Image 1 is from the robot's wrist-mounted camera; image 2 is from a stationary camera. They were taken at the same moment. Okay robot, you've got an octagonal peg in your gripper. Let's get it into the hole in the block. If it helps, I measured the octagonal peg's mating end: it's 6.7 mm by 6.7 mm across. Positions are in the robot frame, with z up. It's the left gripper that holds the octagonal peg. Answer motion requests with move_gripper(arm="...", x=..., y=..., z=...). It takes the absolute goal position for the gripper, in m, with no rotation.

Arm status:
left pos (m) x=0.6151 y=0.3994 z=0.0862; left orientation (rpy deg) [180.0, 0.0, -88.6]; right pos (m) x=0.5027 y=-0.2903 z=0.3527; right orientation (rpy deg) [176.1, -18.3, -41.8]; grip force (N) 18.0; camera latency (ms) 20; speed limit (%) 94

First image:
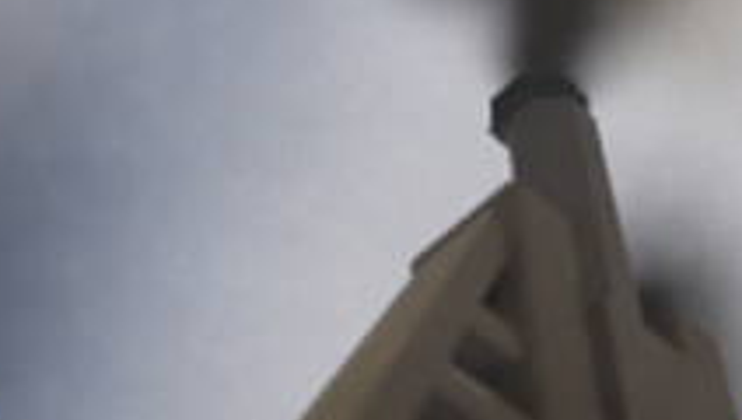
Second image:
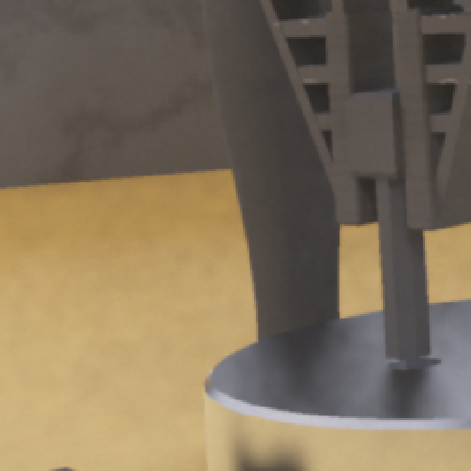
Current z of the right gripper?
0.3527
